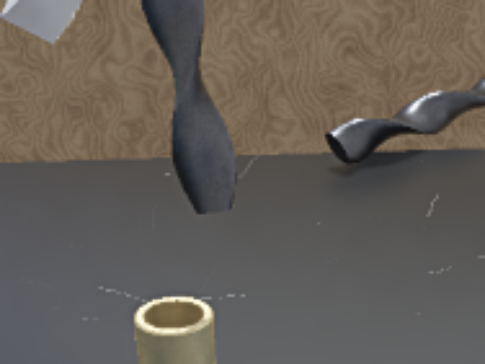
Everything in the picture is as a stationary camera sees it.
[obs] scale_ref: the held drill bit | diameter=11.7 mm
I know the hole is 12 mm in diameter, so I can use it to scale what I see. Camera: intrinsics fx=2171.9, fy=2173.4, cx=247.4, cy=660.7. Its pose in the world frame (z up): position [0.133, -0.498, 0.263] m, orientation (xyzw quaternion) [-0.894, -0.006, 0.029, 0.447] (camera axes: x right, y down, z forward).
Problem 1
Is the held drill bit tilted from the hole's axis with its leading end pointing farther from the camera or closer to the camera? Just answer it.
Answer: Closer
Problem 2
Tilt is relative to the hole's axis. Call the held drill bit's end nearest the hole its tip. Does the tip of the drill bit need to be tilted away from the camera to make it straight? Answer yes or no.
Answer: yes
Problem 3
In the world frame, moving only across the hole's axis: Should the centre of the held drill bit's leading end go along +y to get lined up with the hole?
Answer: No
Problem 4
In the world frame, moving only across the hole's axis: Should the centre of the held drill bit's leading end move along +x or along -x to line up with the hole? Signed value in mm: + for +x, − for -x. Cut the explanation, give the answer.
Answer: -8.5
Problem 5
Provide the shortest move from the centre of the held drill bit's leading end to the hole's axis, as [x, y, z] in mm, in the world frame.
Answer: [-8.5, -7.6, 0.0]
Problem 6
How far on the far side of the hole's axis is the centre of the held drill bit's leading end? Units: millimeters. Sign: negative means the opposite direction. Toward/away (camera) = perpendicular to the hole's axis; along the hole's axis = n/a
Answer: 6.8
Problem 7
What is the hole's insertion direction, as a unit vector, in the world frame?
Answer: [0.00, 0.00, -1.00]
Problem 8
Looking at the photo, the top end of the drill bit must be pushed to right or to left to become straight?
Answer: right
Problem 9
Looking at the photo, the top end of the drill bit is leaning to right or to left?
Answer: left
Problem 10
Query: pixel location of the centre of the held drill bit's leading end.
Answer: [214, 210]
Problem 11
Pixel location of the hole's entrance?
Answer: [173, 314]
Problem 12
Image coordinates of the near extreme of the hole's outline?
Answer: [174, 329]
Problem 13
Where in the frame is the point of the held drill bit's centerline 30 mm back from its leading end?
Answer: [182, 49]
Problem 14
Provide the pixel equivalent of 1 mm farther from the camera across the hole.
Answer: 2.4
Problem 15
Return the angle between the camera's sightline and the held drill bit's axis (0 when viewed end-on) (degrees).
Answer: 85.5 deg
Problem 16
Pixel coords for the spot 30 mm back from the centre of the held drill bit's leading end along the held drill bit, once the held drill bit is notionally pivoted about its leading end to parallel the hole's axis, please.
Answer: [205, 58]
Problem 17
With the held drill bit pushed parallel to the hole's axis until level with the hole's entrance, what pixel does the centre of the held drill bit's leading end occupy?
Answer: [219, 295]
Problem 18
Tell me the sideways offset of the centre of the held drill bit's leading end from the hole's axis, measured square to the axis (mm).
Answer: 11.4 mm
